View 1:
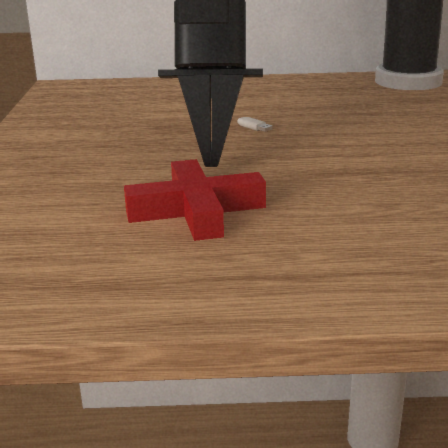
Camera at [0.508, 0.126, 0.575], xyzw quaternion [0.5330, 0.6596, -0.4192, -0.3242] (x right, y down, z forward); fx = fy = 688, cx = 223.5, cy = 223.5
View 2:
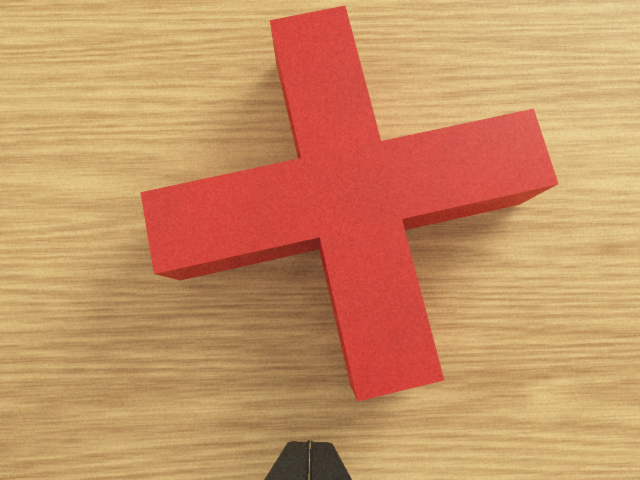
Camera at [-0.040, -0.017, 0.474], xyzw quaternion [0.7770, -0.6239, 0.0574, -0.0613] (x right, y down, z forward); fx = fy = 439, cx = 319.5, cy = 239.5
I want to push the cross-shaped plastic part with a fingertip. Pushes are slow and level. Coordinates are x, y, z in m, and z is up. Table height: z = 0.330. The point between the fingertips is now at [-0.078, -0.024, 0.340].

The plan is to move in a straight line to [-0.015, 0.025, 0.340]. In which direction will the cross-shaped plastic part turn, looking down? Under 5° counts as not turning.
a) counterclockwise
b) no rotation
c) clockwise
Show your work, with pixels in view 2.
The push goes from [309, 448] to [201, 205].
In view 2, it goes mostly up.
The center of mass is at [347, 198].
The push's line passes left of the center of mass.
Pushing up, left of the center of mass, turns it clockwise.
Answer: c

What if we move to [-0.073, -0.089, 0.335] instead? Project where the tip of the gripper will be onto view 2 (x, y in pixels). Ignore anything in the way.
[528, 477]

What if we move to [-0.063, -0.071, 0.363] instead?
[515, 457]
